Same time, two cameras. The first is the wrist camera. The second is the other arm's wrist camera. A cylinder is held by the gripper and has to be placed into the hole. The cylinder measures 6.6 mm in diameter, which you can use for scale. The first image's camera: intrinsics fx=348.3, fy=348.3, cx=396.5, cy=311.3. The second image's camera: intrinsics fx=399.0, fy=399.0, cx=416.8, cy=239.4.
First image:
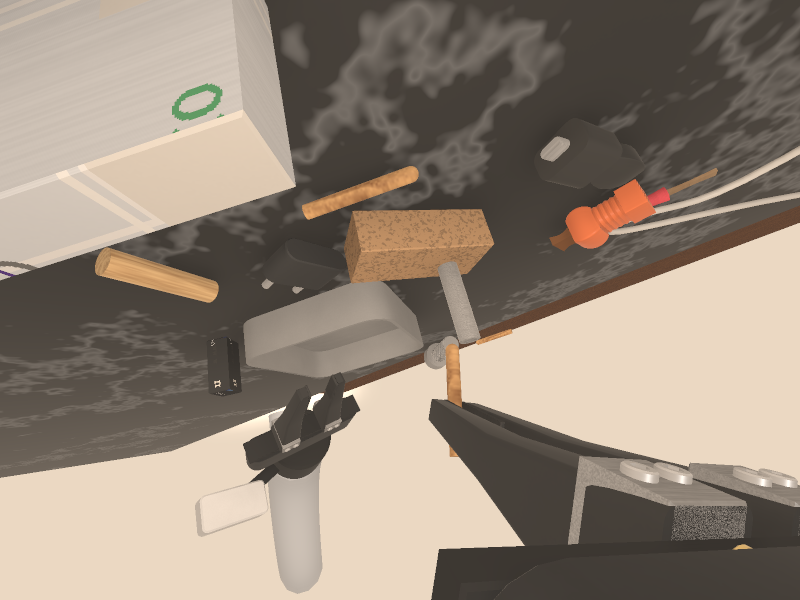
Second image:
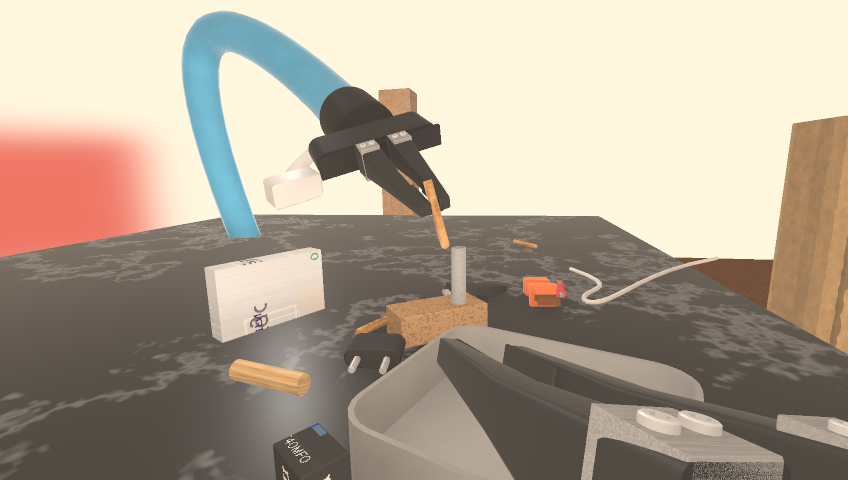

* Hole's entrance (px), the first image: (470, 340)
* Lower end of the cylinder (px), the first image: (451, 344)
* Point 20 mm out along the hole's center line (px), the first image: (482, 379)
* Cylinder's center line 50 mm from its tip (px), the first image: (457, 453)
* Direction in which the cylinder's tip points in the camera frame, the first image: [0.02, -0.90, 0.44]
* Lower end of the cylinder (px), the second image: (446, 248)
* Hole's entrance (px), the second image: (458, 247)
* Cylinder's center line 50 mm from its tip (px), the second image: (427, 182)
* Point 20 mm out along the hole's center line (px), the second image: (458, 220)
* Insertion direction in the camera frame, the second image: [0.02, 0.98, 0.18]
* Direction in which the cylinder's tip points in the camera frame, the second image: [0.27, 0.93, 0.25]
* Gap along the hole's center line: 0.3 mm
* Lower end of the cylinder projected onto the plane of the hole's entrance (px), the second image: (446, 248)
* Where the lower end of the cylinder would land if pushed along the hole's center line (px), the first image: (451, 343)
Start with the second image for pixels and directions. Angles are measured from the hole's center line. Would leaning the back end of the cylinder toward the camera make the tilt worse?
Yes
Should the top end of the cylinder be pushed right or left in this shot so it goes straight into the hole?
Right.
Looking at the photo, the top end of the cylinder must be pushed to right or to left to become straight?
right
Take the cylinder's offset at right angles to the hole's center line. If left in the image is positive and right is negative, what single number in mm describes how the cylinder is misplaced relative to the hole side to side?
+9.2 mm
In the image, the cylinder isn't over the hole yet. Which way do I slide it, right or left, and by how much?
Right, 9.2 mm
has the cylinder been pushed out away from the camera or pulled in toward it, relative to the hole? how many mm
pulled in toward the camera, 5.0 mm
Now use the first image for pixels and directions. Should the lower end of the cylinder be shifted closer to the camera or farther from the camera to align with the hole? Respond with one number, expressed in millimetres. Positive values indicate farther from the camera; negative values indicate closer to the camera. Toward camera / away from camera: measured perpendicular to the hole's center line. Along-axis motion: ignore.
5.2
